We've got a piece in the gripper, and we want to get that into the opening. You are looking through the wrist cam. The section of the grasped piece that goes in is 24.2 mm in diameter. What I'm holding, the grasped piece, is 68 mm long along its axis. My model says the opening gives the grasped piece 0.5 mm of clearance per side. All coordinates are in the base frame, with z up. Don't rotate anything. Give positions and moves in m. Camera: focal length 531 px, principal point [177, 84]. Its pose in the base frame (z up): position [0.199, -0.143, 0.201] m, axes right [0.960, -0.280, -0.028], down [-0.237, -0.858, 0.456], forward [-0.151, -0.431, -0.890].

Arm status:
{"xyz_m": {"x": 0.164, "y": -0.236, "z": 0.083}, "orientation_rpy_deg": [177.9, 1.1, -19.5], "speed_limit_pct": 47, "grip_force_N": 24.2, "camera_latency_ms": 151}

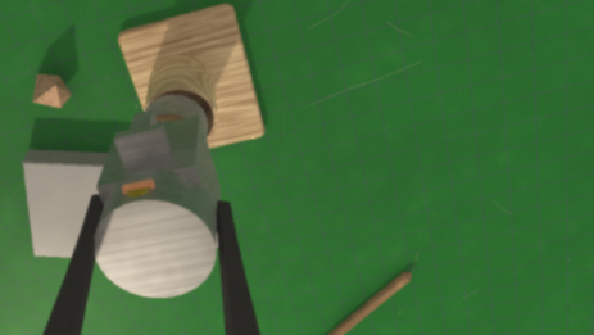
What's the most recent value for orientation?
[177.9, 1.1, -19.5]
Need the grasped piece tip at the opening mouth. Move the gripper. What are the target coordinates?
{"x": 0.166, "y": -0.237, "z": 0.080}
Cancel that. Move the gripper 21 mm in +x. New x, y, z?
{"x": 0.185, "y": -0.236, "z": 0.083}
